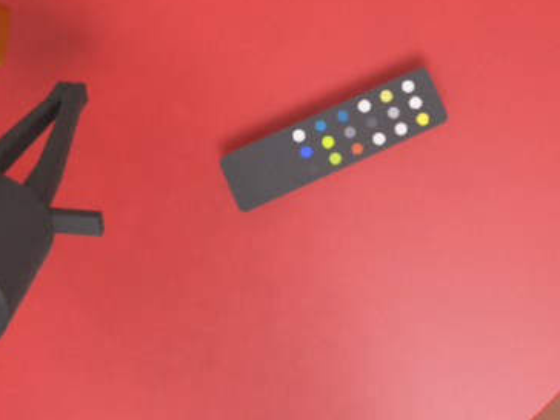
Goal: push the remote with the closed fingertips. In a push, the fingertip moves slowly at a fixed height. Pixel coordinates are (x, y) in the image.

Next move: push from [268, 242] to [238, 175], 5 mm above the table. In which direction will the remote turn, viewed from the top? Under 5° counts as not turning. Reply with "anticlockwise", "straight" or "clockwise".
clockwise

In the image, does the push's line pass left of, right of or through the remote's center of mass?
Left of it

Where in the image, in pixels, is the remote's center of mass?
[334, 138]
